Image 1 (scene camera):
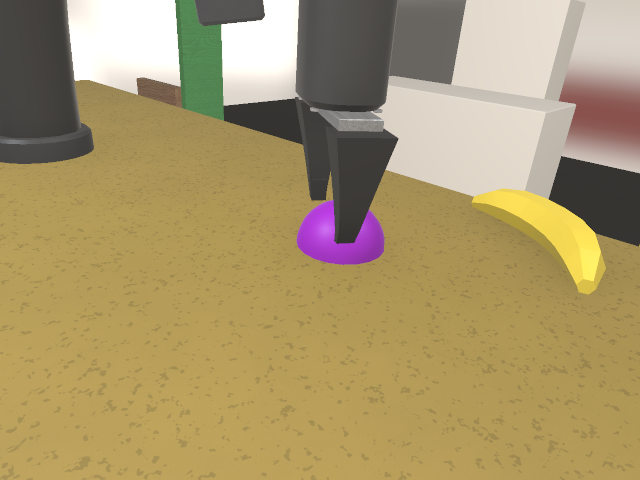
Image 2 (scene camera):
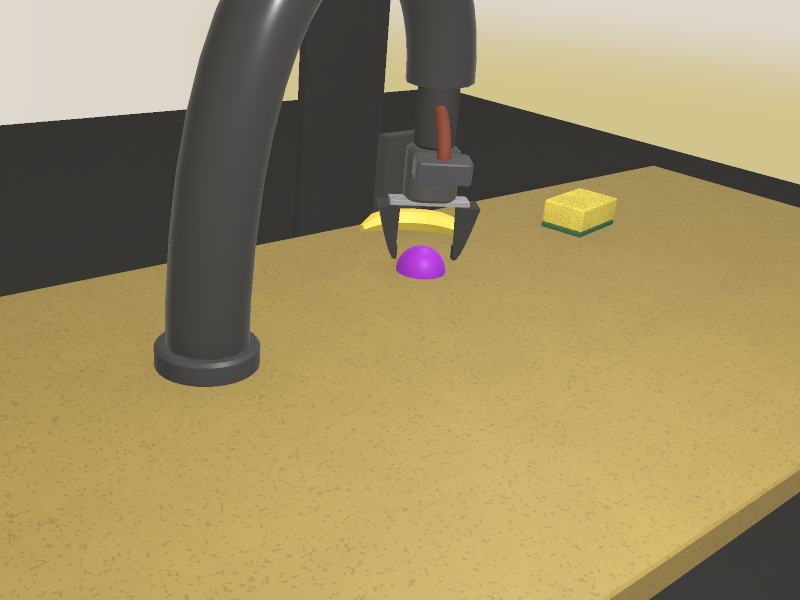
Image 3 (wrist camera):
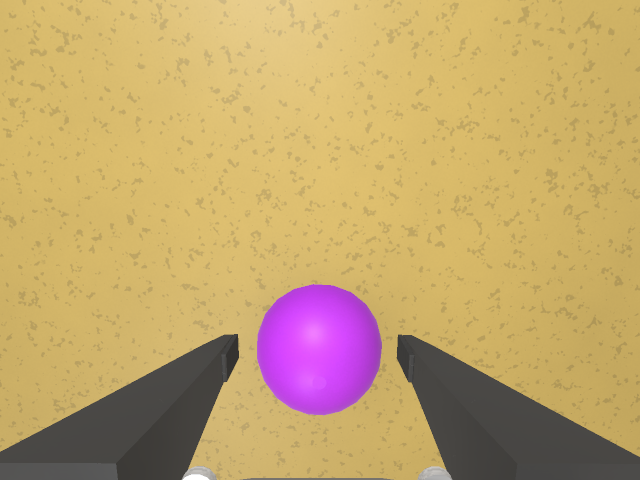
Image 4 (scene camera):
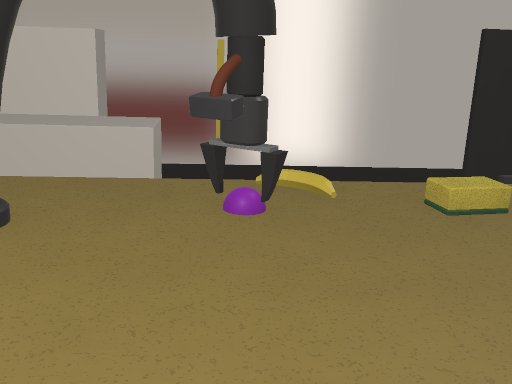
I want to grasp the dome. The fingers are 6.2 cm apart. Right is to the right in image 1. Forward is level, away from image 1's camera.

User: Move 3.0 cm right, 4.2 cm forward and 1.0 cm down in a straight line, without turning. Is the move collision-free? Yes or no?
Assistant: No
